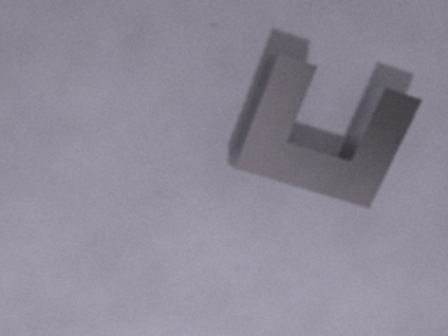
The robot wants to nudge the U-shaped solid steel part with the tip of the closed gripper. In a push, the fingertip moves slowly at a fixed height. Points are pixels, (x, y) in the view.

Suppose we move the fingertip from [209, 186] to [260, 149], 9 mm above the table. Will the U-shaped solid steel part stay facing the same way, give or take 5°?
No.
